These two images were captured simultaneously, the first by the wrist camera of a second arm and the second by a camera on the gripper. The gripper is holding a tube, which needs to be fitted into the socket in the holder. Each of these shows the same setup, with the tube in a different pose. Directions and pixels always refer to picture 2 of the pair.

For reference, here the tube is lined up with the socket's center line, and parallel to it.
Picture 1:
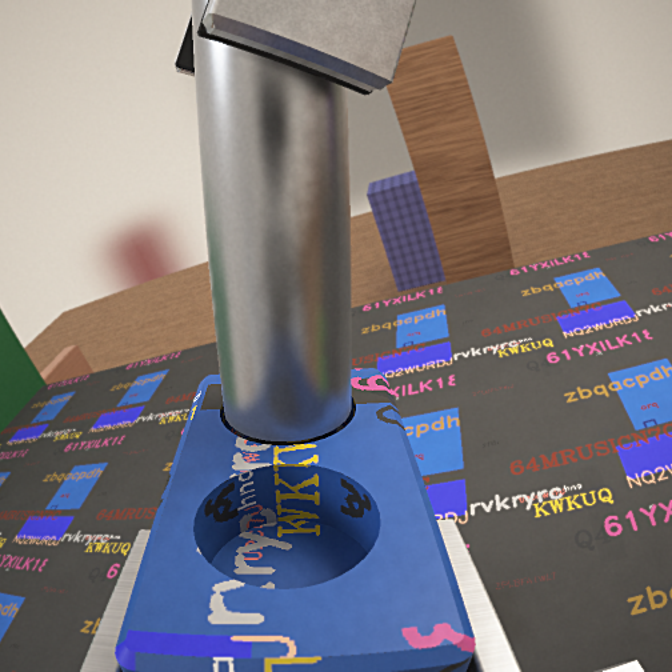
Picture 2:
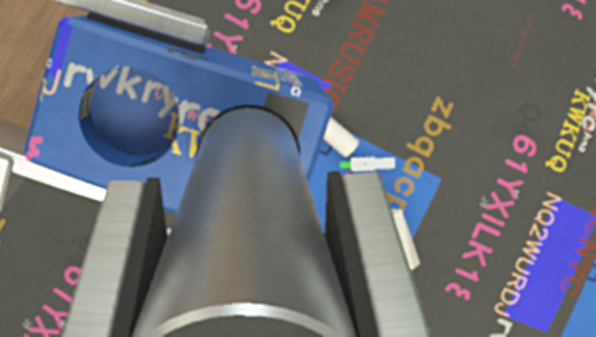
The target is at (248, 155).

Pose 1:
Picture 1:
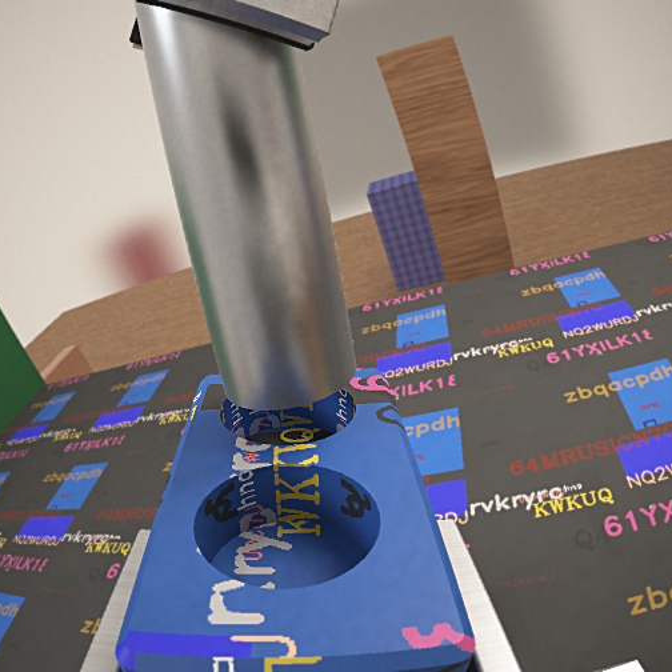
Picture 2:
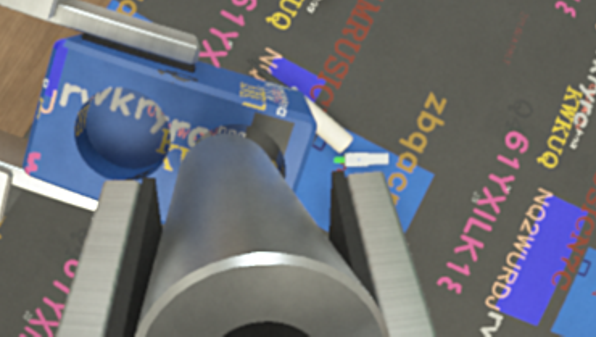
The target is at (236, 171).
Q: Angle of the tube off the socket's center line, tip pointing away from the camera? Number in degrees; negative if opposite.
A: 8
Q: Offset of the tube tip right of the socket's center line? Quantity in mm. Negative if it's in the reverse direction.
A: -2
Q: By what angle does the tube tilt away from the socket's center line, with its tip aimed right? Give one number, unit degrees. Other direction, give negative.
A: -3
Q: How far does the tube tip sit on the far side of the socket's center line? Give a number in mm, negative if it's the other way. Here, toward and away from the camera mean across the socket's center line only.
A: 0

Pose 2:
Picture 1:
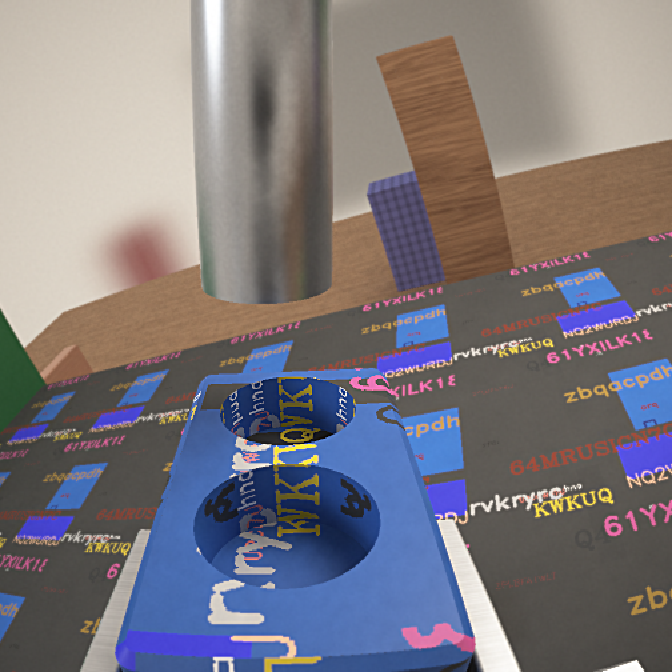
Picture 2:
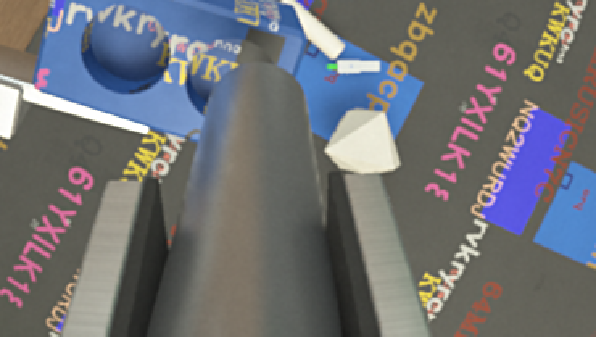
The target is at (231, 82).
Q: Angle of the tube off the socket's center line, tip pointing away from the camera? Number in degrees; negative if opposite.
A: -1
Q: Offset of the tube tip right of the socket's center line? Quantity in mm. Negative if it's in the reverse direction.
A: 6
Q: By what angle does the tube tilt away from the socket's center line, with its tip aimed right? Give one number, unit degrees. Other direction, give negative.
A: 2
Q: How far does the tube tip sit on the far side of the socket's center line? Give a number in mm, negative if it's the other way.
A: -1

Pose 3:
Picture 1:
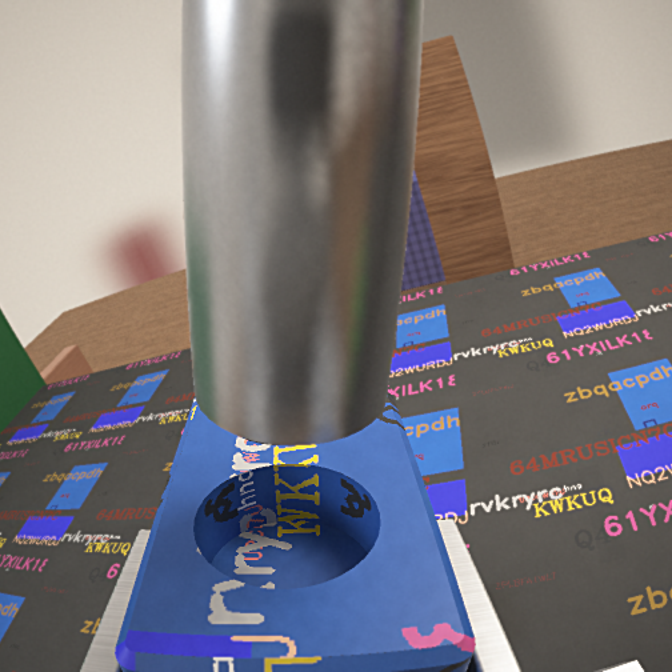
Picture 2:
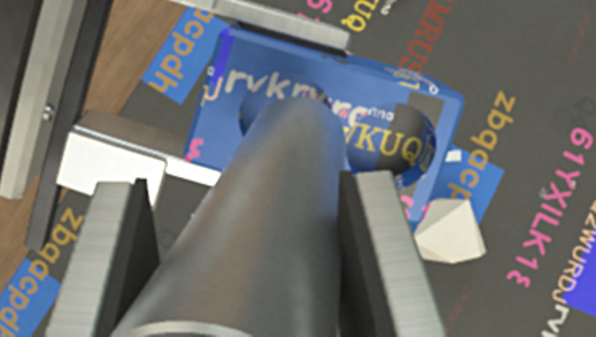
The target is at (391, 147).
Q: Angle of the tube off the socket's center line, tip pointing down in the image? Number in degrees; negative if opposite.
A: -3
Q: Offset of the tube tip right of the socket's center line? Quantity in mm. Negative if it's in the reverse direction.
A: -24
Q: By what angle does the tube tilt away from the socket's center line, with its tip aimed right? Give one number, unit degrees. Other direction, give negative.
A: 6
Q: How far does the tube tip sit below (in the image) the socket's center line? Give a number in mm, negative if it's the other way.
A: -6

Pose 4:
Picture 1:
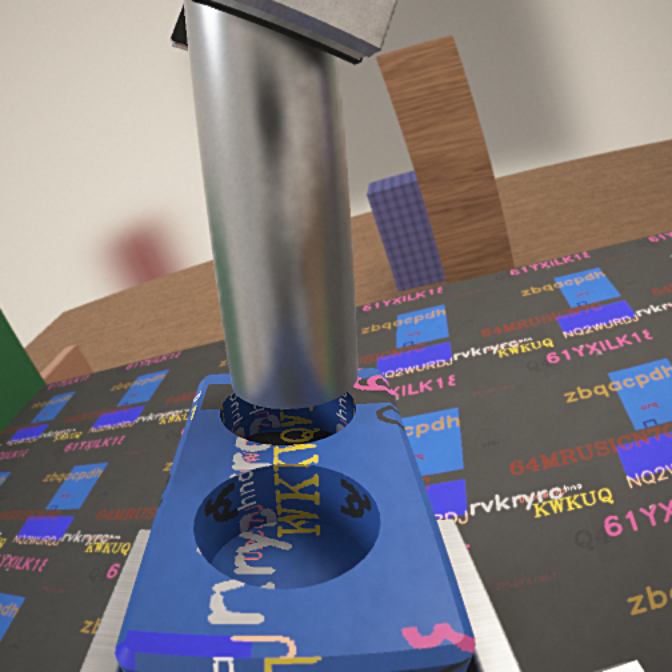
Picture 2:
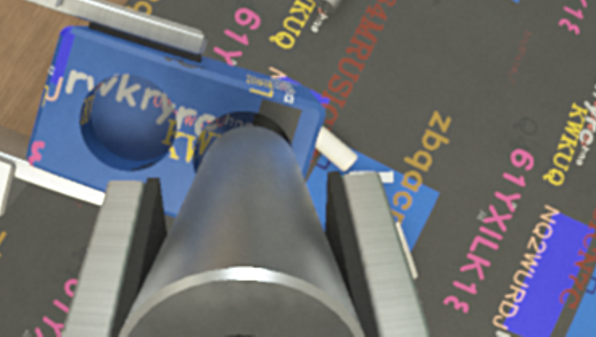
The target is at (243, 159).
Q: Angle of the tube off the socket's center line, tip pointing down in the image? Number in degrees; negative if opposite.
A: 3
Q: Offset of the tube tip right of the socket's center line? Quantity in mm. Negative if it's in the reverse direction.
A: 2
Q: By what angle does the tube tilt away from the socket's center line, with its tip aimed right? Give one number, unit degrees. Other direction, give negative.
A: 0
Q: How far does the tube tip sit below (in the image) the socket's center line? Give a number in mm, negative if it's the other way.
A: 2

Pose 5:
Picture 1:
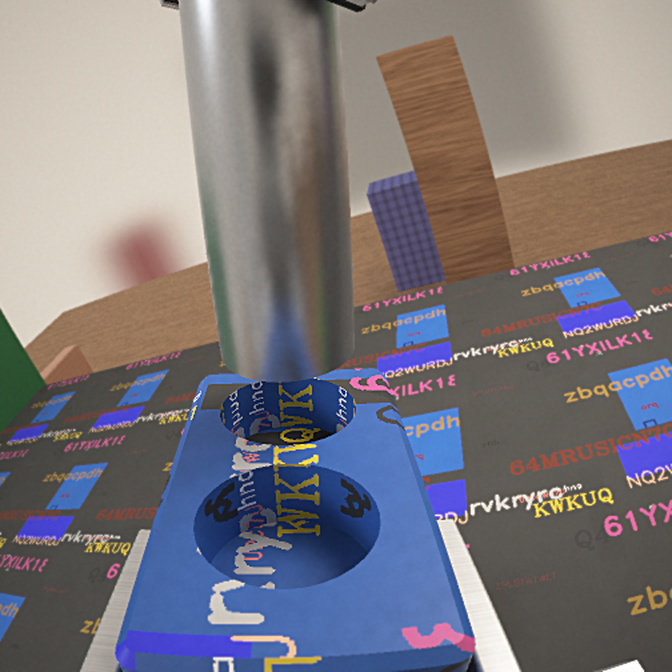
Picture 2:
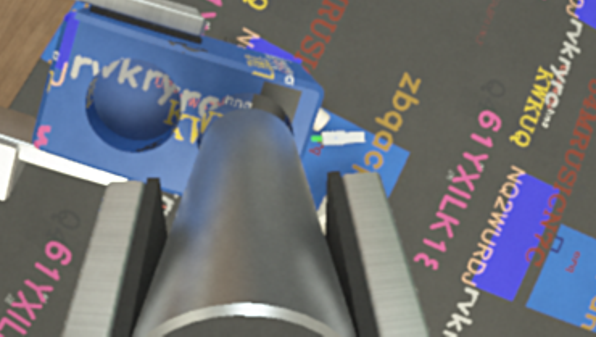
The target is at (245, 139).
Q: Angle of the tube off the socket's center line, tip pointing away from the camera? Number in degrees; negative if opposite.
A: 3
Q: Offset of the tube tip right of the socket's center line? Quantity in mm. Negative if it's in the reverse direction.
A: 0
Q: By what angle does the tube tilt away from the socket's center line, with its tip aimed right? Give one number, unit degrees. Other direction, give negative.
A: 3
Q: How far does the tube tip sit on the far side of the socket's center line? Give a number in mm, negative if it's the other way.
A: 1
